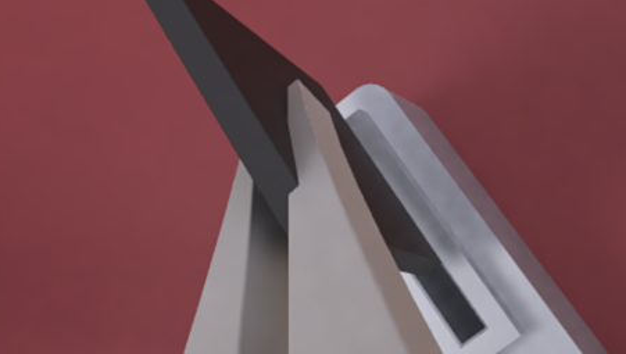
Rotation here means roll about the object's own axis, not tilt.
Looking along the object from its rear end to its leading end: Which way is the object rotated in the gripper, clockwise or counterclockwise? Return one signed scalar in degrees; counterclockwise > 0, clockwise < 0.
0
